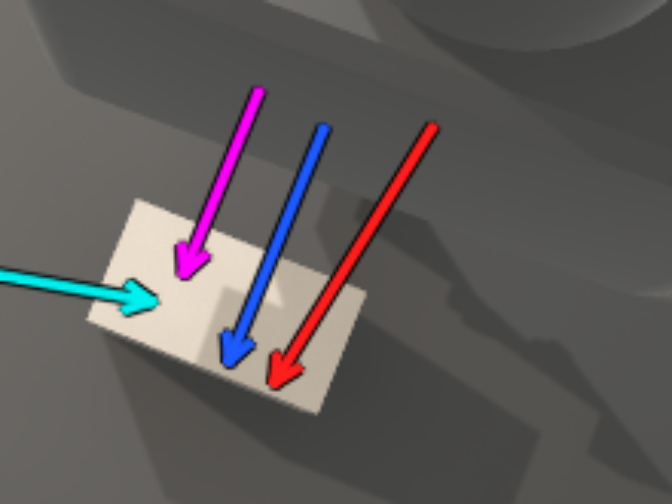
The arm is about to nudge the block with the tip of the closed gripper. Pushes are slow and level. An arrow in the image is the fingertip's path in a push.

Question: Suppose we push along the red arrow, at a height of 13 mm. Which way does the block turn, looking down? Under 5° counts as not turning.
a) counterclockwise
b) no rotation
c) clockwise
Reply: c
